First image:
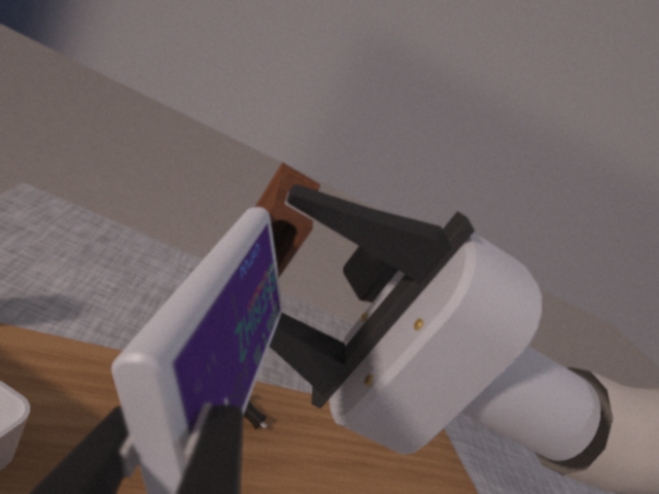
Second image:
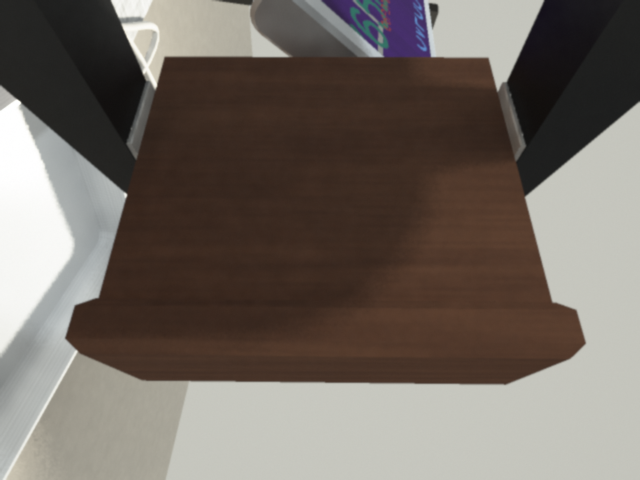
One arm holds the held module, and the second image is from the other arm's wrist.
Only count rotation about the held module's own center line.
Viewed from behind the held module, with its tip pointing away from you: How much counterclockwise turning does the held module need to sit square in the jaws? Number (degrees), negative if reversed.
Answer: -6
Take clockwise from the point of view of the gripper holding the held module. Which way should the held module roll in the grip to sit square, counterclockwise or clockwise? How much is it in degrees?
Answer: clockwise, 6 degrees
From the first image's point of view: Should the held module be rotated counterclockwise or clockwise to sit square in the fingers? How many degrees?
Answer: clockwise, 6 degrees
